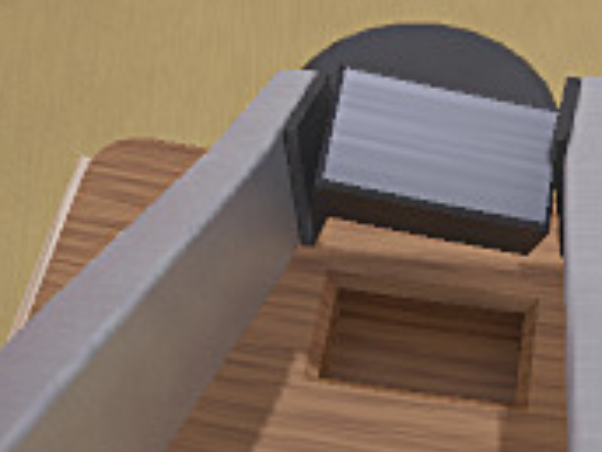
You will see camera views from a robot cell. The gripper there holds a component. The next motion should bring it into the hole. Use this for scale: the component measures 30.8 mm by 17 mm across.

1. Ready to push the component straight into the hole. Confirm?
Not yet. Tilt the component's rear end 4.6° to the left and 25.5° further from the camera, pivoting on its lower end. Move the component 1.2 mm to the left and 6.5 mm nearer to the camera. Then push it straight in.
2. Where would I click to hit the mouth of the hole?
(423, 339)
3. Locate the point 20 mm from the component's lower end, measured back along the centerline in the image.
(443, 147)
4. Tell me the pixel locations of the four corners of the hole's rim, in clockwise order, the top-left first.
(336, 280), (525, 306), (515, 399), (316, 371)
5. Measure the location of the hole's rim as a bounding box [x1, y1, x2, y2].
[316, 280, 525, 399]
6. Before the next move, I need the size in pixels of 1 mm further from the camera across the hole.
5.2
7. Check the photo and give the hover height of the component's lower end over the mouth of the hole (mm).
33.4 mm
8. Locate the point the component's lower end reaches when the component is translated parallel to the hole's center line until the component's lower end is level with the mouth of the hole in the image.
(429, 305)
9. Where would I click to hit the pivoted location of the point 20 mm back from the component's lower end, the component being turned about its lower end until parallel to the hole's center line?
(431, 87)
